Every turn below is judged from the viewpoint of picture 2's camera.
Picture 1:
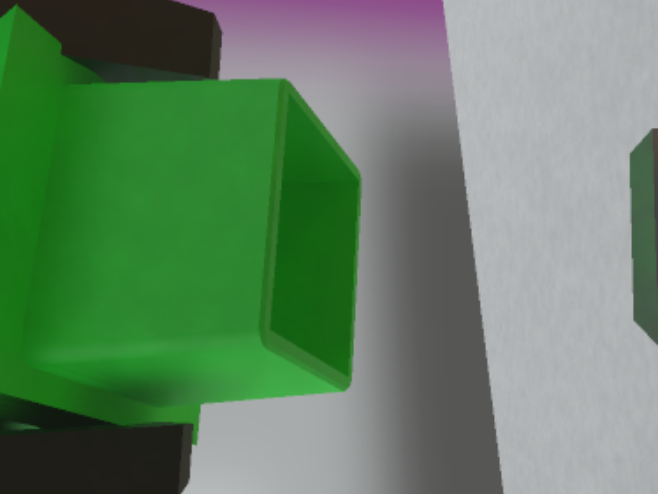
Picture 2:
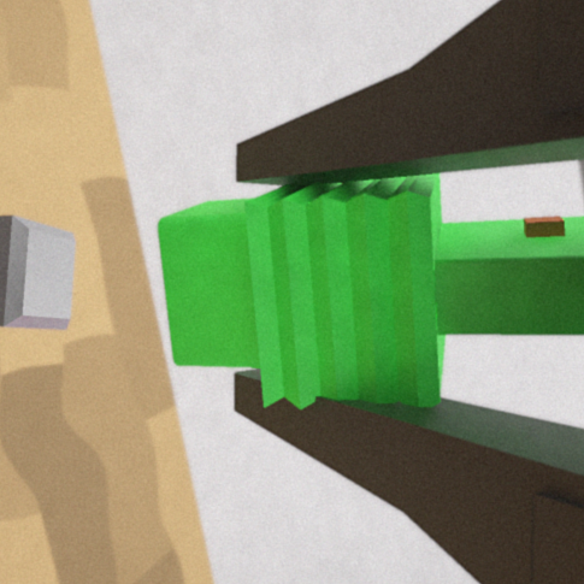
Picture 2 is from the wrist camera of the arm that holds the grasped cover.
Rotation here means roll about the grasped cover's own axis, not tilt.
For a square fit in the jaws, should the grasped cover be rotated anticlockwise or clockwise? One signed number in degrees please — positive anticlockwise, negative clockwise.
-11
